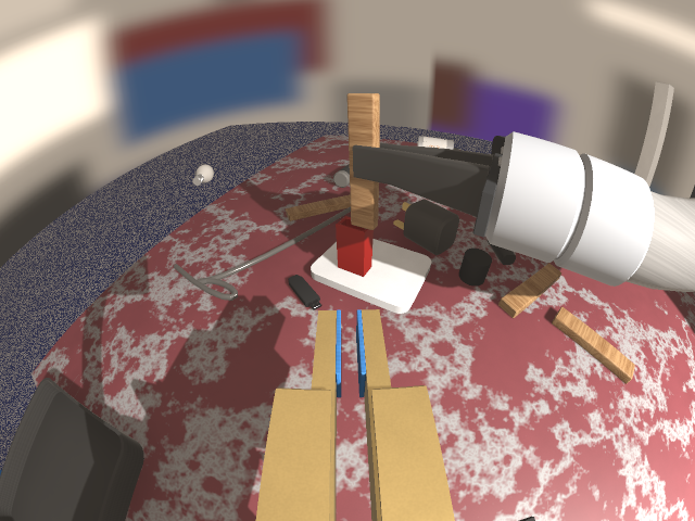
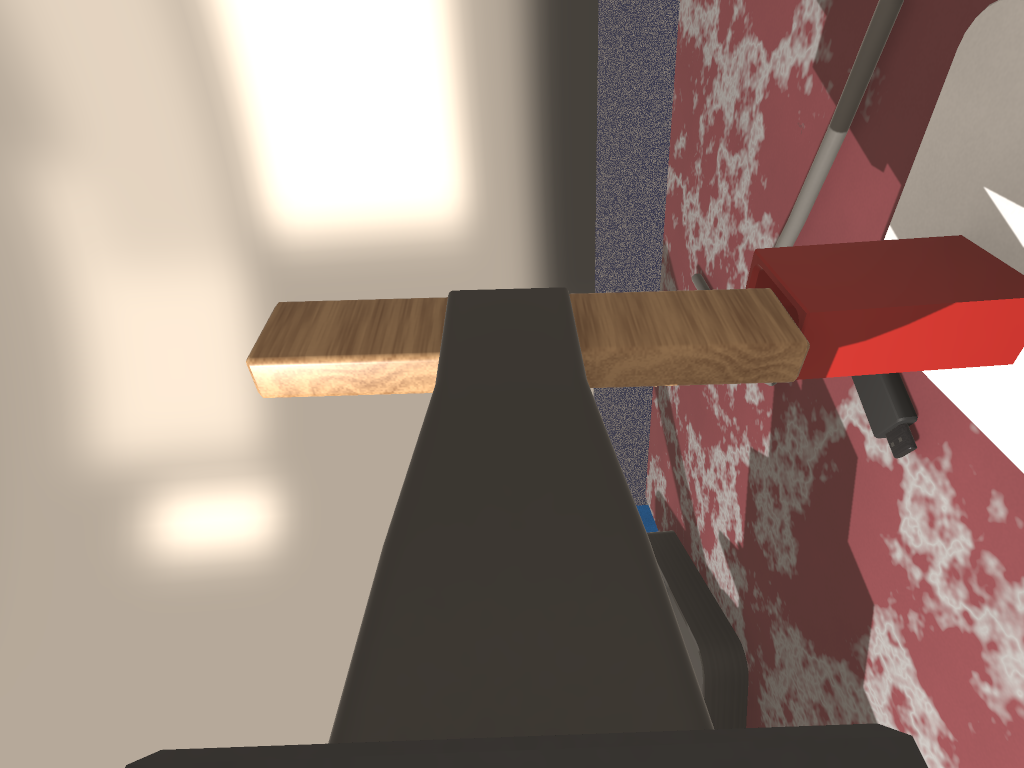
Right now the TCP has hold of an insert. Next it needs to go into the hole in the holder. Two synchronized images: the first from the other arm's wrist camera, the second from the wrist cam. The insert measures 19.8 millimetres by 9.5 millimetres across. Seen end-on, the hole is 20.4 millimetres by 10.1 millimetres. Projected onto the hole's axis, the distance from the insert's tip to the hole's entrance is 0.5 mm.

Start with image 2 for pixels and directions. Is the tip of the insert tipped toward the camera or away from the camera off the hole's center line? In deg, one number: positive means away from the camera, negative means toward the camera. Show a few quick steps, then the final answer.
If it were straight, the insert would be seen about 64° from end-on
It's seen about 64° from end-on
Its back end leans 64 - 64 = 0°
So: 0
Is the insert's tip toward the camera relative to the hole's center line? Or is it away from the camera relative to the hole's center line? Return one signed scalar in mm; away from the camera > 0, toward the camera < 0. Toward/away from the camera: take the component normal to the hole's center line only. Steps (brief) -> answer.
Image 2: tip at (784, 333), hole at (769, 311)
Image 1: tip at (364, 225), hole at (354, 223)
Let g be the gap along the axis, d the offset away from image 2's camera, and s the offset downward in image 2
s ≈ 4.4 mm
In image 2 it looks -2.6 mm out along the axis: 0.91 g + 0.42 d - 0.01 s = -2.6
In image 1 it looks 7.6 mm across the axis (right is positive): -1.0 d + 0.09 s = 7.6
Solving: g = 0.5 mm, d = -7.2 mm
So: -7.2
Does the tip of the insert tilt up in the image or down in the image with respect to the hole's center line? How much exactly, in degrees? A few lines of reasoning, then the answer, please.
Tip at (784, 333)
50 mm back along its center line: (523, 340)
If it were straight, that would be at (524, 351)
The difference has a component of 10.6 px up in the image
At about 5.28 px/mm, that's 10.6 / 5.28 = 2.0 mm
Its back end leans asin(2.0 / 50) = 2° that way, so its tip points down in the image
So: down, 2 degrees
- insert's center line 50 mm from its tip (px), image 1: (364, 162)
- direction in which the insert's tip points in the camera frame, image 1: [0.03, 0.80, 0.59]
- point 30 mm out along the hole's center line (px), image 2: (622, 322)
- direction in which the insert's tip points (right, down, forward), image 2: [1.00, -0.03, 0.01]
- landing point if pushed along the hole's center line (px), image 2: (787, 333)
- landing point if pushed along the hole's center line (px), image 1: (364, 226)
